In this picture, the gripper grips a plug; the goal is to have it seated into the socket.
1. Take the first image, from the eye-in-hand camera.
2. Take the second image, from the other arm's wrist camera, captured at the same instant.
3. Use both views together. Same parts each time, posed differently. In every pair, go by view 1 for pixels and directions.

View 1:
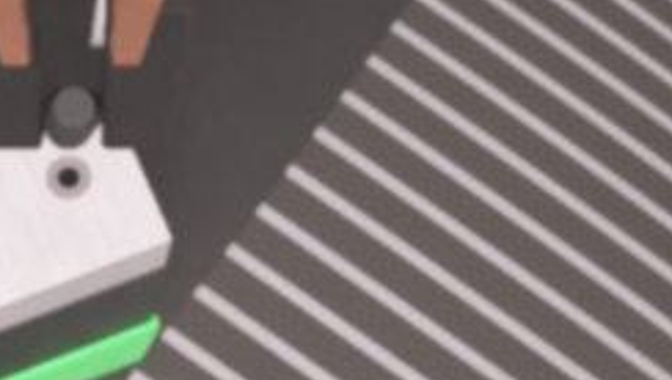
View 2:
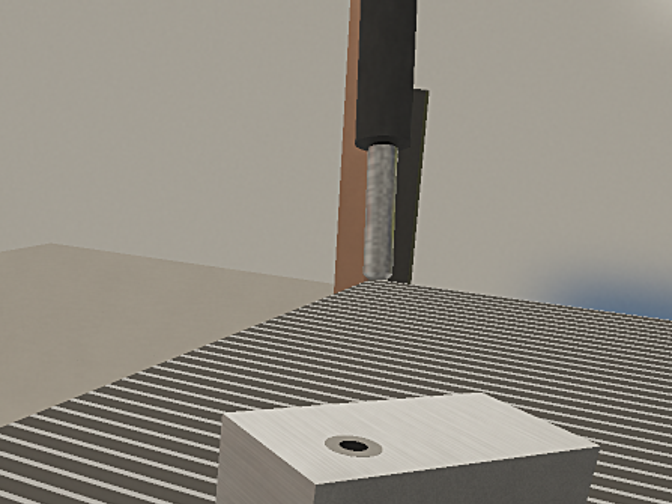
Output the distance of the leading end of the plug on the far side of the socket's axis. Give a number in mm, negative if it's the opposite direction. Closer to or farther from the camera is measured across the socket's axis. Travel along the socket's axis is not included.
0.0

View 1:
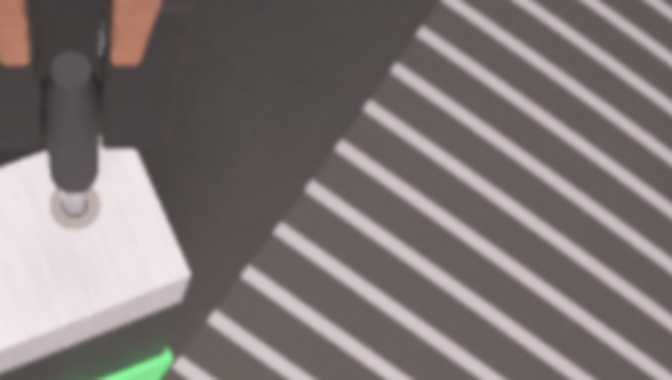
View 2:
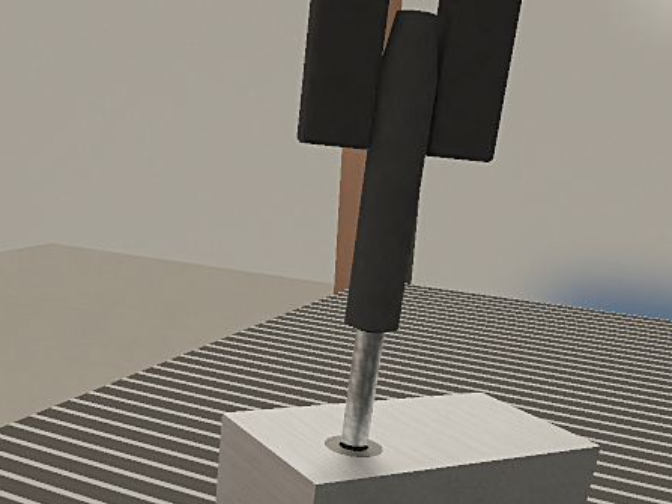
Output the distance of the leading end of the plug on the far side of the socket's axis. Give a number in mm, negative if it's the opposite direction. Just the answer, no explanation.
0.0

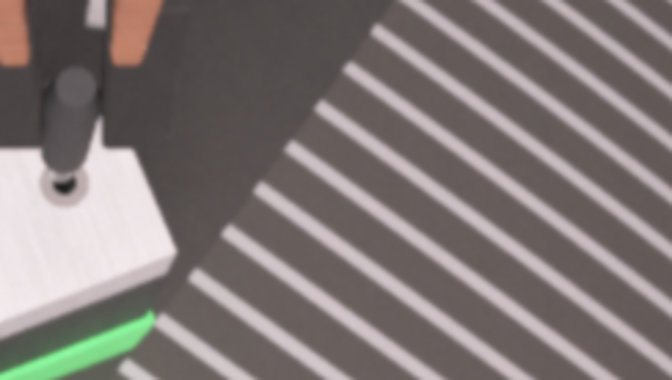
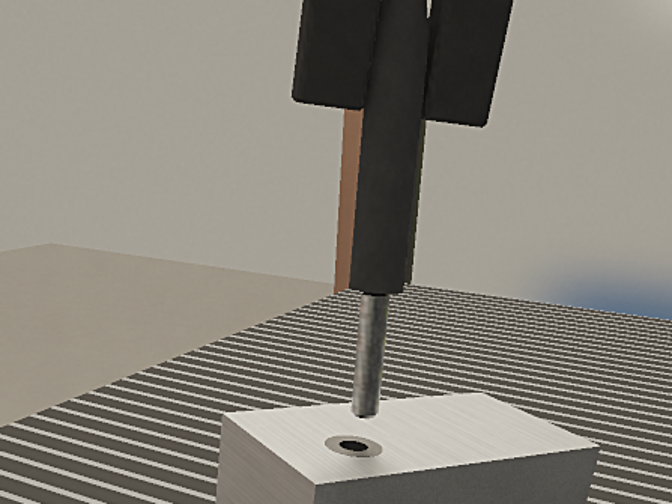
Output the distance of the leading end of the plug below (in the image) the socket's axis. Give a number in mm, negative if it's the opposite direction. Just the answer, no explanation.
-0.8

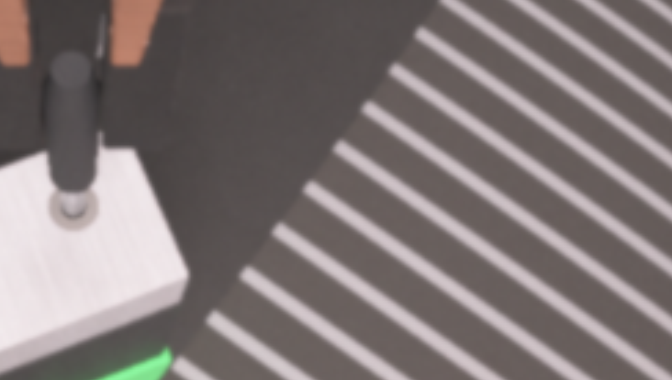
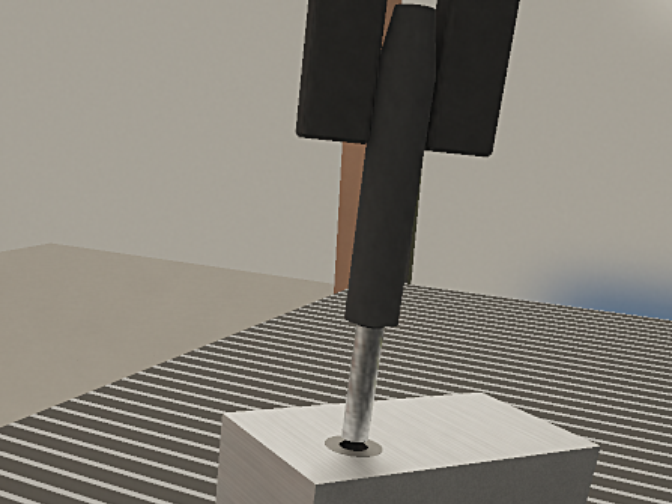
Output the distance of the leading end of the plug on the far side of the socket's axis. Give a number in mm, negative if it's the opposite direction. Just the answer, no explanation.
0.0

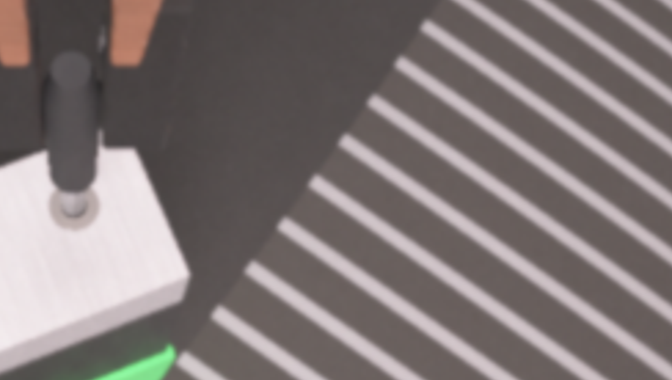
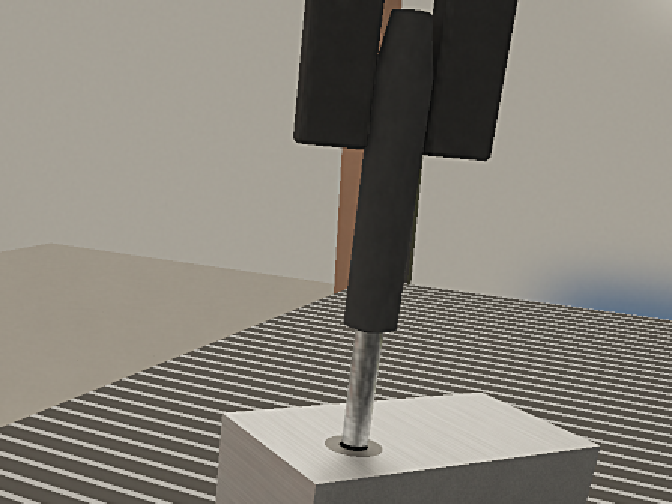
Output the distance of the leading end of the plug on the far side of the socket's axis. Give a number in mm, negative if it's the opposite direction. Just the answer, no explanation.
0.1
